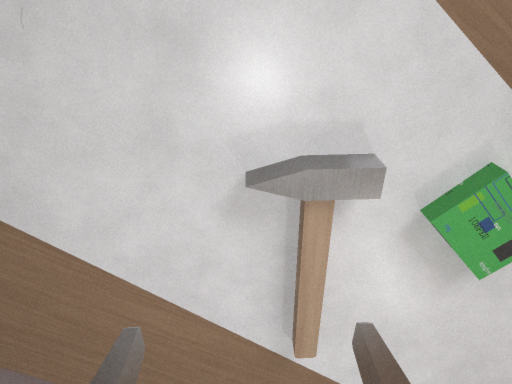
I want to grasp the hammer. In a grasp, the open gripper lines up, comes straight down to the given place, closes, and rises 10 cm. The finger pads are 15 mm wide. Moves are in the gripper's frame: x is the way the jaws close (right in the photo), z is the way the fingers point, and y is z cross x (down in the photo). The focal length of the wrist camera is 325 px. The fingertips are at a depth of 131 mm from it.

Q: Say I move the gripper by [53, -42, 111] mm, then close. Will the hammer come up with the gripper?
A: No.
